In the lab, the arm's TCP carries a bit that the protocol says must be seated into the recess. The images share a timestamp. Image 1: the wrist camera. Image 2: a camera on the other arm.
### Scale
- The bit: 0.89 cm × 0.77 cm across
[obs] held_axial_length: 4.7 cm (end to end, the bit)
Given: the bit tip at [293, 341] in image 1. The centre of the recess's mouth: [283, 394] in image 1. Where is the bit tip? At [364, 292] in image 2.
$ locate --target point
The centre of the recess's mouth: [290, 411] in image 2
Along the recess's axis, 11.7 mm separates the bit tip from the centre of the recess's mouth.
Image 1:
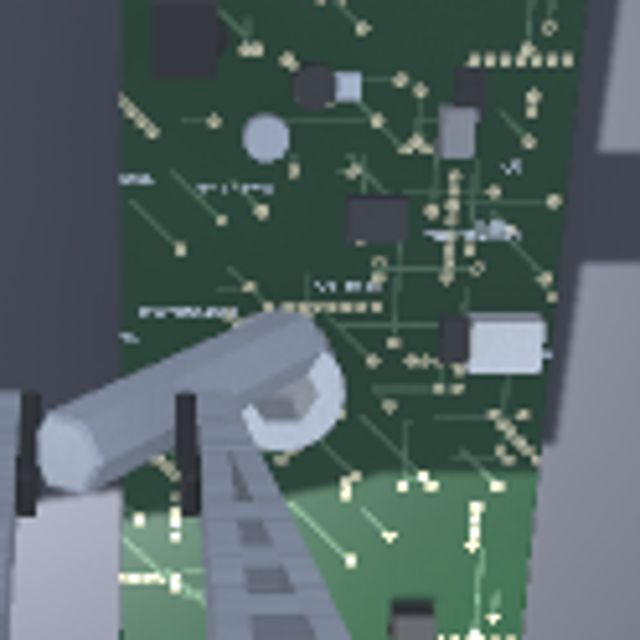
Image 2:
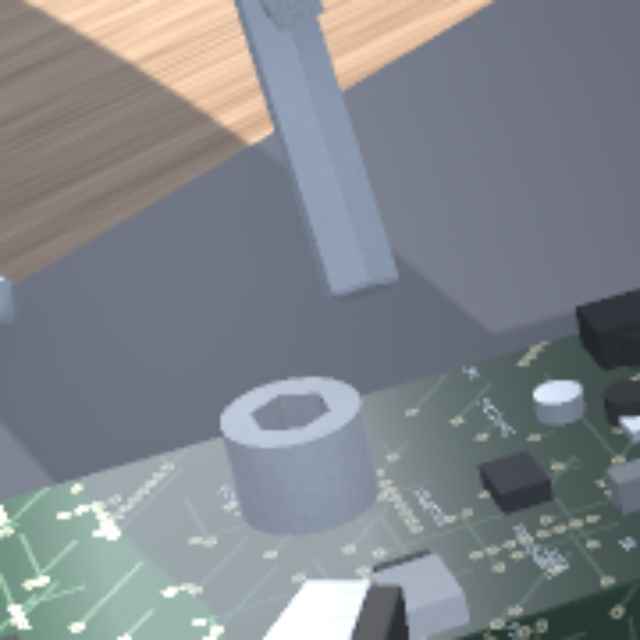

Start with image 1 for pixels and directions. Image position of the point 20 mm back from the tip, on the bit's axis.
[208, 383]

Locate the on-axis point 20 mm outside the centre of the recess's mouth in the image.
[300, 452]

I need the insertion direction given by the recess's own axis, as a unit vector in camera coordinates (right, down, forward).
[0.00, -0.35, 0.94]

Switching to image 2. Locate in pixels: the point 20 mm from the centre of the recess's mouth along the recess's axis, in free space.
[253, 253]

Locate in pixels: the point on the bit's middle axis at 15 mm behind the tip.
[324, 165]

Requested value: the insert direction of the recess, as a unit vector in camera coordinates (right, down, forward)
[0.07, 0.83, 0.55]

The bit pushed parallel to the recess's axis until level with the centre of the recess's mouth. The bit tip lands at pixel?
[383, 382]

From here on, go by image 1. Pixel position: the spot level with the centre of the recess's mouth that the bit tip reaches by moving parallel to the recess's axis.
[283, 313]

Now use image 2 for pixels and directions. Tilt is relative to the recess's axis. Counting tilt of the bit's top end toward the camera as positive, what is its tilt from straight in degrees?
-34°

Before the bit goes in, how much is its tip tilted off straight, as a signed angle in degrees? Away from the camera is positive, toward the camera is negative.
-34°

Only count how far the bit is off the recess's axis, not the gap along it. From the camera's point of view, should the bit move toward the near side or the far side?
Toward the near side.

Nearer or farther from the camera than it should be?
farther

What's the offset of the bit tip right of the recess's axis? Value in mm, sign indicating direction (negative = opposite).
10.9

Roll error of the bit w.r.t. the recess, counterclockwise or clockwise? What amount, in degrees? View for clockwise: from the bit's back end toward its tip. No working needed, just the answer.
0°

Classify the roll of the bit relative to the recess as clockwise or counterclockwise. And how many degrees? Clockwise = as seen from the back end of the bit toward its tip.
0°
